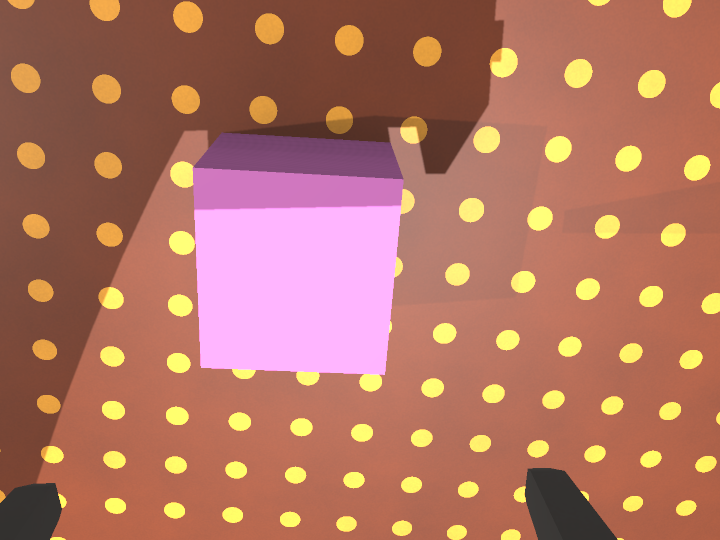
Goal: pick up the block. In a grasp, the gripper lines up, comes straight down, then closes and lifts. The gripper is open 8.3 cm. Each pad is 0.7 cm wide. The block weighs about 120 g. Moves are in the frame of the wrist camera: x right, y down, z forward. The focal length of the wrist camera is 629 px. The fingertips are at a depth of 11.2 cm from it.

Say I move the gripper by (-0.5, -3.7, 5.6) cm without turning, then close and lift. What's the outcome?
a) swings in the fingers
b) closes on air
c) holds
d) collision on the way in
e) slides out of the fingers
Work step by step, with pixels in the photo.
Open fingertips: (139, 281) and (451, 274)
Their height above the table: 4.7 cm
Way in: clear.
Between the pads: nothing. They close 0.3 cm short of it.
Answer: b

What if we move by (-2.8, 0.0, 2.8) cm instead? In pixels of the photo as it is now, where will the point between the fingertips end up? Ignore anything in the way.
(180, 444)

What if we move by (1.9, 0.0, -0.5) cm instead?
(403, 501)

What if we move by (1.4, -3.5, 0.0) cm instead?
(371, 292)
